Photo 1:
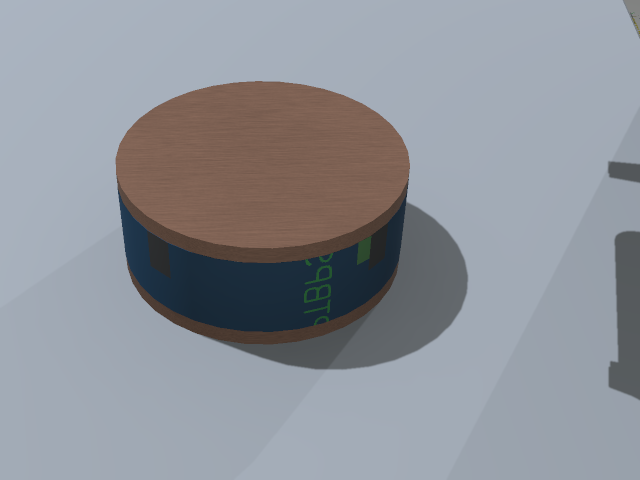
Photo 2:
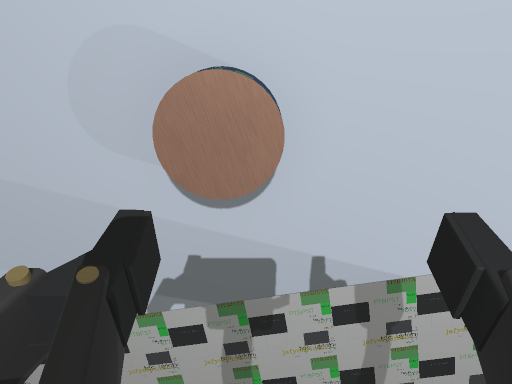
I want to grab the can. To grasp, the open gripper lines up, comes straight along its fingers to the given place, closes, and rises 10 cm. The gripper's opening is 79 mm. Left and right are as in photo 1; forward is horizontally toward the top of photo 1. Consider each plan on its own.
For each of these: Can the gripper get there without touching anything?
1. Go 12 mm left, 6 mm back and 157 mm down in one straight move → No
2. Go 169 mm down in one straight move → No
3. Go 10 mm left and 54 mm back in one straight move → Yes
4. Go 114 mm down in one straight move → Yes
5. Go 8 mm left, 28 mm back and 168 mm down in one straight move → No
